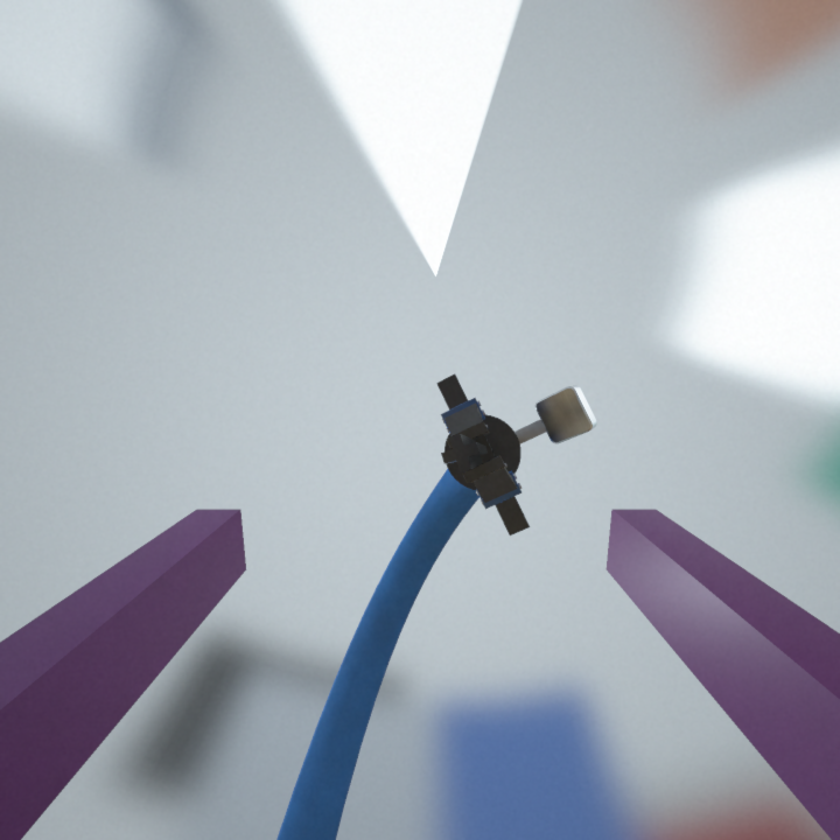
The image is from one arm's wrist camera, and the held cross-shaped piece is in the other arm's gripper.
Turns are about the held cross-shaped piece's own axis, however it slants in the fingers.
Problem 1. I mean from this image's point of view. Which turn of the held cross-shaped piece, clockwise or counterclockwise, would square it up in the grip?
Counterclockwise
